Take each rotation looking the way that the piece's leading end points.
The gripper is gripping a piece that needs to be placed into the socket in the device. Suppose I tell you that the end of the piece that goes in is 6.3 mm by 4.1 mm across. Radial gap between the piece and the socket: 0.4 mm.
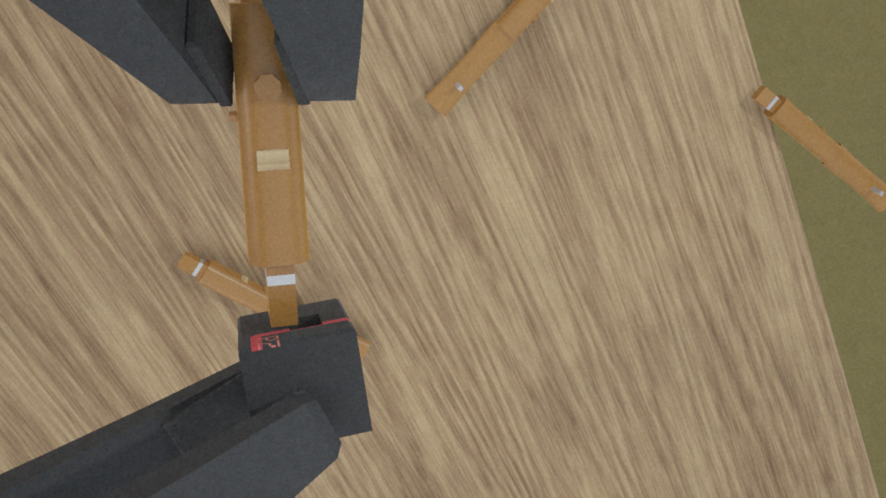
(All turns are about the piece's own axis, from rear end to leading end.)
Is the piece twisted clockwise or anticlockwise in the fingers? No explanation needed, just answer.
anticlockwise
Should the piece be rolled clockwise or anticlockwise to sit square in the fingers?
clockwise
